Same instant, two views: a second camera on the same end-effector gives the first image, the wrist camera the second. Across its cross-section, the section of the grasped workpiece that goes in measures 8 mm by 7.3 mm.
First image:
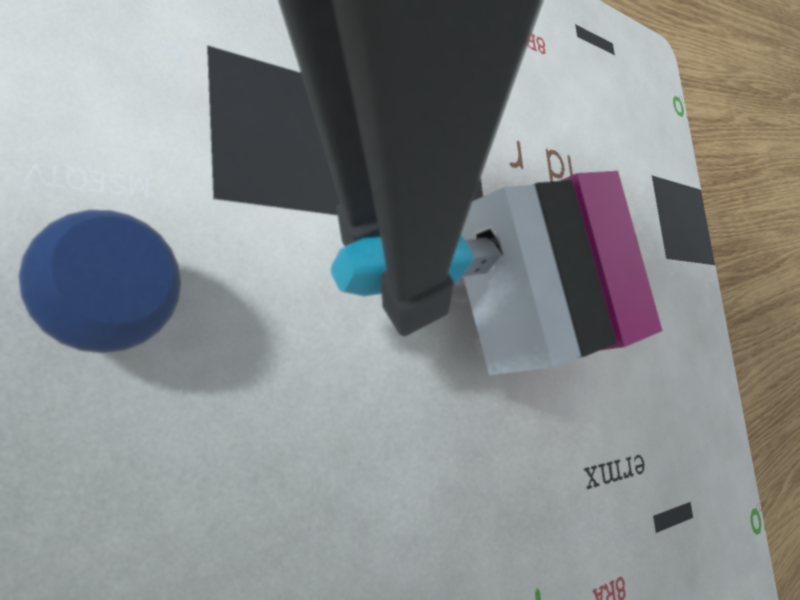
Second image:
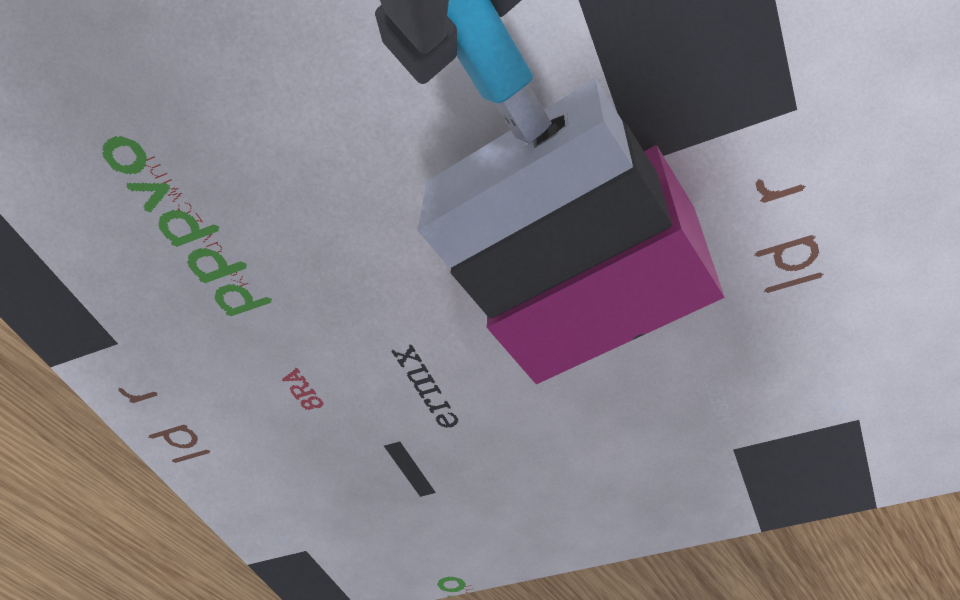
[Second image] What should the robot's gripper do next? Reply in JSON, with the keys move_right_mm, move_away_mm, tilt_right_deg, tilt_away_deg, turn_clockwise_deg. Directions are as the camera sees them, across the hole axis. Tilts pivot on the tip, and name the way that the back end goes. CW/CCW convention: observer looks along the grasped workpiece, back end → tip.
{"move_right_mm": 3.3, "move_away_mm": 0.4, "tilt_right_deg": -3, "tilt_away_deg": -1, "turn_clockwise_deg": 27}
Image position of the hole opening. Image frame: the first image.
(486, 243)
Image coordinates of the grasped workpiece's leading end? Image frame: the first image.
(488, 254)
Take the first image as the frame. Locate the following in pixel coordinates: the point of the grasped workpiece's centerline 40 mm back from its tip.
(370, 267)
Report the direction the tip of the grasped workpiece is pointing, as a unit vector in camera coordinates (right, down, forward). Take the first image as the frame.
[0.79, -0.12, 0.59]
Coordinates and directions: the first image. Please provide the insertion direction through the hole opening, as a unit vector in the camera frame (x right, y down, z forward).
[0.76, -0.17, 0.62]
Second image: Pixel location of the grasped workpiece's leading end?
(534, 131)
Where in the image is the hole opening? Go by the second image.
(550, 128)
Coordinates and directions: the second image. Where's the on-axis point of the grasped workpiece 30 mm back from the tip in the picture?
(465, 17)
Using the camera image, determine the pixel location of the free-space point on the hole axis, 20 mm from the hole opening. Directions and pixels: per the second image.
(502, 58)
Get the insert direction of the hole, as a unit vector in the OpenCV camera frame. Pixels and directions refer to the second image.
[0.57, 0.67, 0.48]
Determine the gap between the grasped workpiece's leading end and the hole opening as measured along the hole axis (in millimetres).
1.8 mm
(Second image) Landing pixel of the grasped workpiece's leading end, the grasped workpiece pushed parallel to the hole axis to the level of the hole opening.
(539, 137)
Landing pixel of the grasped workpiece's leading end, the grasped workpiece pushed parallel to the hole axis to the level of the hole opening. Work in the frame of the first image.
(492, 253)
